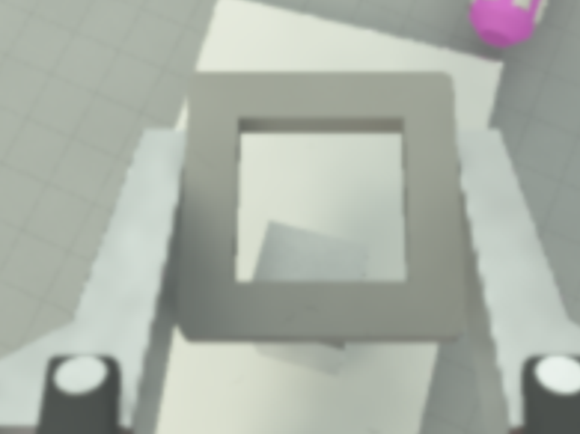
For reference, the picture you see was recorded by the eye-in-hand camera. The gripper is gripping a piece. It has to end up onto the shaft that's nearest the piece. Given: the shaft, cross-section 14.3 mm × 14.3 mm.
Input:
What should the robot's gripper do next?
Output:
Tilt the piece's tail end 4.0° toward the bottom of the picture, pivoting on its leading end. Turn it 15.0° clockwise, as seen from its tail end. Move the piece 8.2 mm toward the bottom of the picture. Then guide it straight on.
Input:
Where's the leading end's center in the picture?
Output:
(321, 209)
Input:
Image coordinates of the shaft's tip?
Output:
(305, 283)
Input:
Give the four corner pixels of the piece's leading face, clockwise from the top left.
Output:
(193, 87), (448, 88), (461, 344), (180, 344)
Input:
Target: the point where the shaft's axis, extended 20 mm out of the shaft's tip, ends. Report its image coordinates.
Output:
(303, 255)
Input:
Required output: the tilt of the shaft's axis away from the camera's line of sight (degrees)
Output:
9.2
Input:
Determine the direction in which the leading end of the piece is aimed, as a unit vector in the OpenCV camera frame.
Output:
[0.00, 0.38, 0.93]
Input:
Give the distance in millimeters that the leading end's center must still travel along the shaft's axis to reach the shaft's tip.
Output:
Can't tell exactly when looking along the axis: about 0 to 13 mm. A side view would settle it.
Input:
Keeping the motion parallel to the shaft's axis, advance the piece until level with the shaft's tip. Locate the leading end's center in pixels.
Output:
(321, 223)
